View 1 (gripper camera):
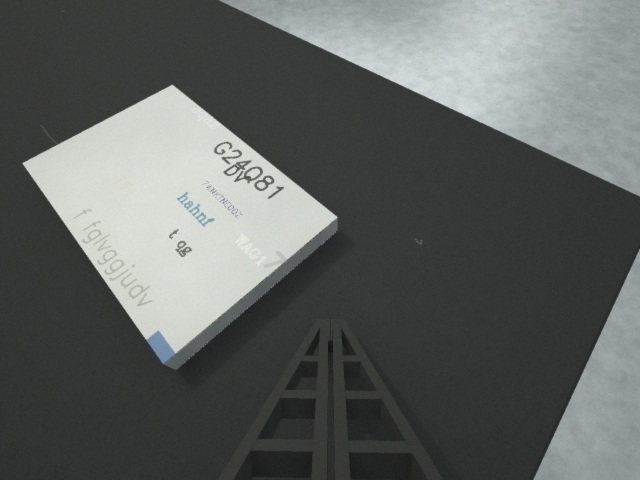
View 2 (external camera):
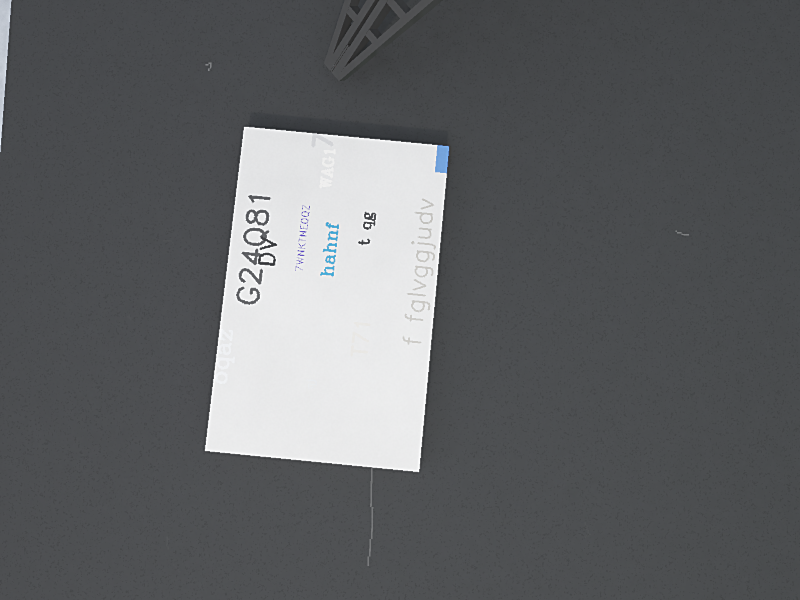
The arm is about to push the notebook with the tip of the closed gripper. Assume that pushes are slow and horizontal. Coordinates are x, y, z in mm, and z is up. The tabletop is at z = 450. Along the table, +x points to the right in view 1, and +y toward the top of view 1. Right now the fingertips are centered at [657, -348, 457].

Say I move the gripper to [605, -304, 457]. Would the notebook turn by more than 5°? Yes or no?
No
